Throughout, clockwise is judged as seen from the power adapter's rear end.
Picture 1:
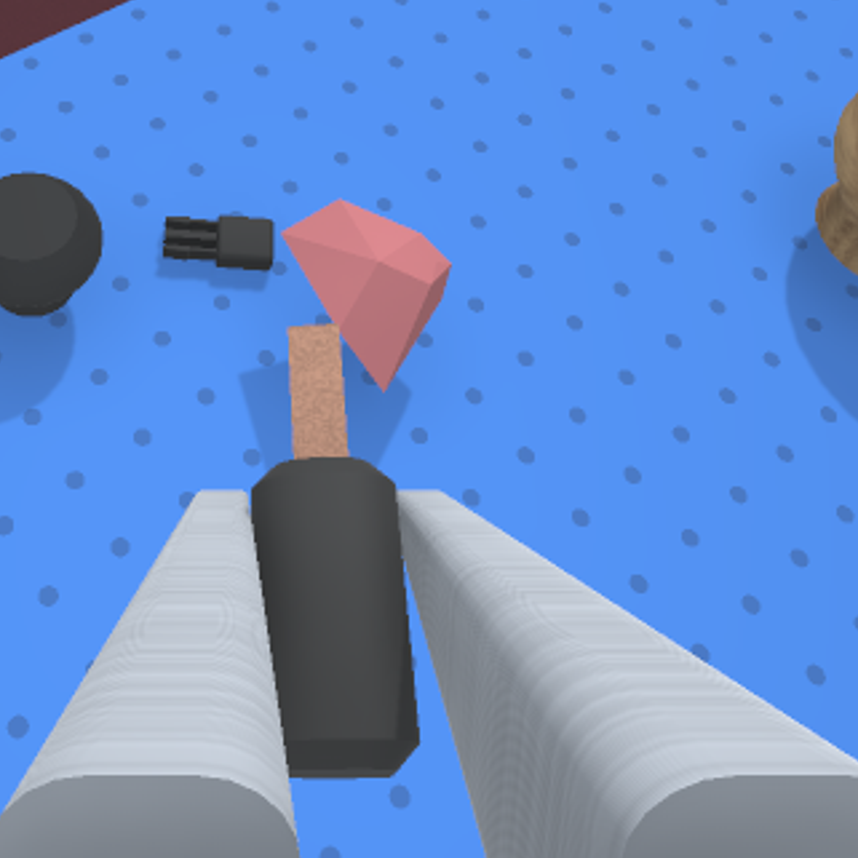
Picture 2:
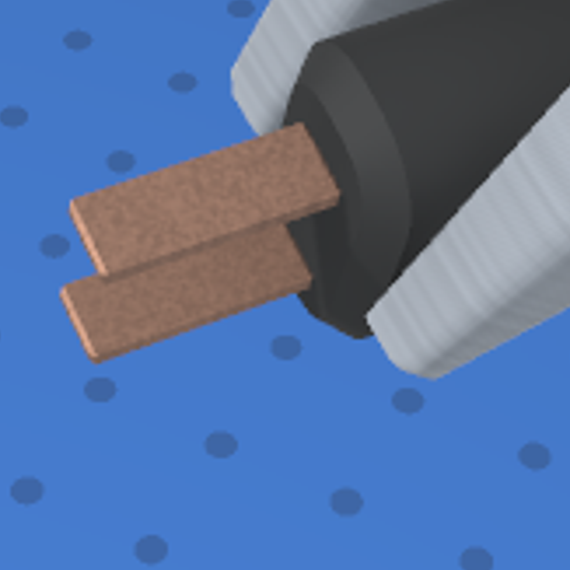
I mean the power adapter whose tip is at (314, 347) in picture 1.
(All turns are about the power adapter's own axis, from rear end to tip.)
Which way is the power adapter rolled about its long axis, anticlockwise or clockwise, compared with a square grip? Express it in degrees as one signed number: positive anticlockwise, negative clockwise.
7.3
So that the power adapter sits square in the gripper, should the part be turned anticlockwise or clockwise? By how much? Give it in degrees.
Clockwise, 7.3 degrees
